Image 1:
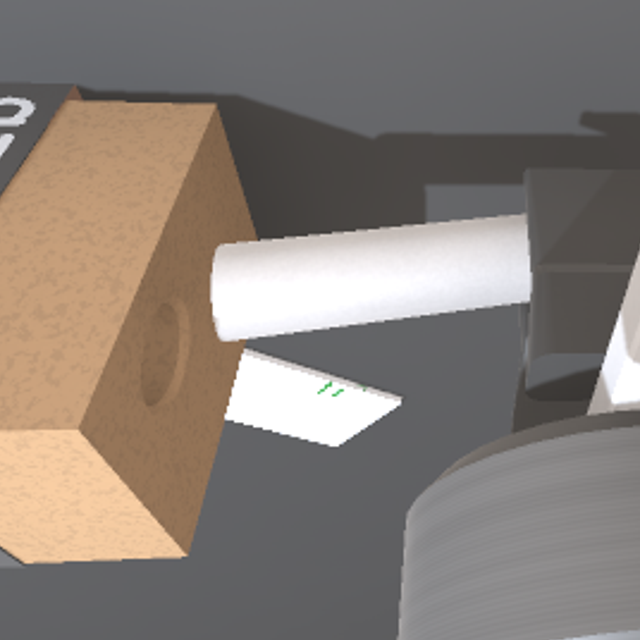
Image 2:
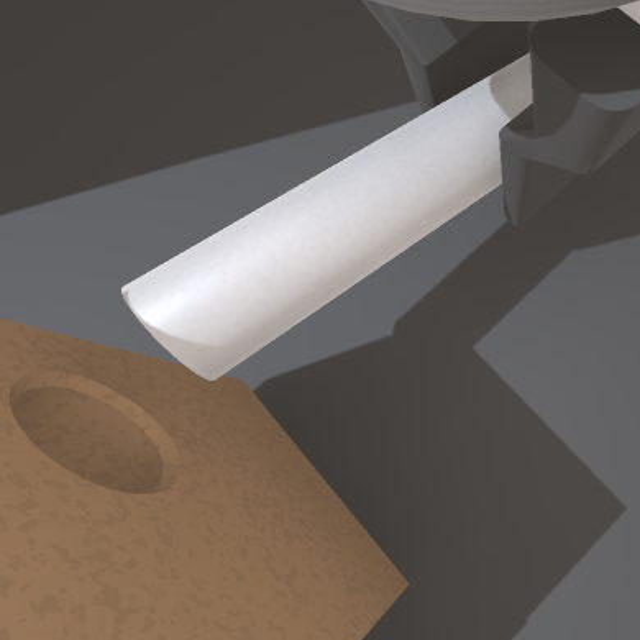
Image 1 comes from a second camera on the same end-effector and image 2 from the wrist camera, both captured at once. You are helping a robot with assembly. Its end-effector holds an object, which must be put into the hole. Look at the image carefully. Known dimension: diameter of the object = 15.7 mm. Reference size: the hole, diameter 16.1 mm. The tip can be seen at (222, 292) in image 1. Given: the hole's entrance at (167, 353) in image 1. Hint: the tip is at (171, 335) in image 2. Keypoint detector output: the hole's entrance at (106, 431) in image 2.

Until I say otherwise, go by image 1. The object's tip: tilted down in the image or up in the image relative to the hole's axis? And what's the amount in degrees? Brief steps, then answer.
Tip at (222, 292)
50 mm back along its center line: (518, 258)
If it were straight, that would be at (525, 291)
The difference has a component of 35.6 px up in the image
At about 5.76 px/mm, that's 35.6 / 5.76 = 6.2 mm
Its back end leans asin(6.2 / 50) = 7° that way, so its tip points down in the image
So: down, 7°
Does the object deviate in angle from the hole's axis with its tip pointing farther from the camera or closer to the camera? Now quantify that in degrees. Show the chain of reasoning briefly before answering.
If it were straight, the object would be seen about 72° from end-on
It's seen about 78° from end-on
Its back end leans 78 - 72 = 6° farther from the camera, so its tip points closer to the camera
So: closer, 6°
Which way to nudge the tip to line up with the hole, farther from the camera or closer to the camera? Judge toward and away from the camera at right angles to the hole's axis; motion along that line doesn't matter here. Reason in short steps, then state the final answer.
Image 1: tip at (222, 292), hole at (167, 353)
Image 2: tip at (171, 335), hole at (106, 431)
Let g be the gap along the axis, d the offset away from image 1's camera, and s the offset downward in image 1
s ≈ -9.7 mm
In image 1 it looks 6.8 mm out along the axis: 0.93 g + 0.36 d + 0.01 s = 6.8
In image 2 it looks -4.1 mm across the axis (down is positive): 1.0 d - 0.03 s = -4.1
Solving: g = 9.1 mm, d = -4.4 mm
So: farther
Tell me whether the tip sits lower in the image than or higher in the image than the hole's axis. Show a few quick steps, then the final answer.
Tip at (222, 292), hole at (167, 353)
Gap along the axis ≈ 9.2 mm
Pushed straight in, it lands at (164, 292)
Its miss has a component of 61.5 px up in the image
Scale that way ≈ 6.37 px/mm
Offset = 61.5 / 6.37 = 9.7 mm
So: higher
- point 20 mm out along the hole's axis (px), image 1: (291, 352)
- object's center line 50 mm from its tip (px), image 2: (462, 152)
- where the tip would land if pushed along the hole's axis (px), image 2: (111, 383)
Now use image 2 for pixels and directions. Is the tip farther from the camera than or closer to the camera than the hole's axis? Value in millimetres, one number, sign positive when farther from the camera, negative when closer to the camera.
9.9
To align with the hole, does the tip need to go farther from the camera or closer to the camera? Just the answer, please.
closer
